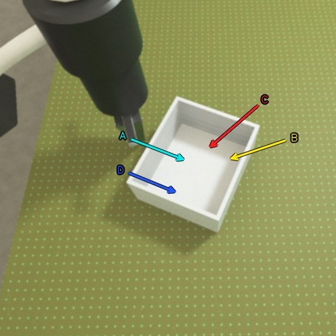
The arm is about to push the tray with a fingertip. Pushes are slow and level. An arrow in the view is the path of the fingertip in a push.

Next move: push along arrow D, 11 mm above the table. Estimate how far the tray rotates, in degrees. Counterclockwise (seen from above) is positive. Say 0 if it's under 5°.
29

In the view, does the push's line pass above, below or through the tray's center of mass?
Below it

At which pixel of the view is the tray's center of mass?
(197, 165)

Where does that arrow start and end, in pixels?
From (129, 173) to (174, 191)
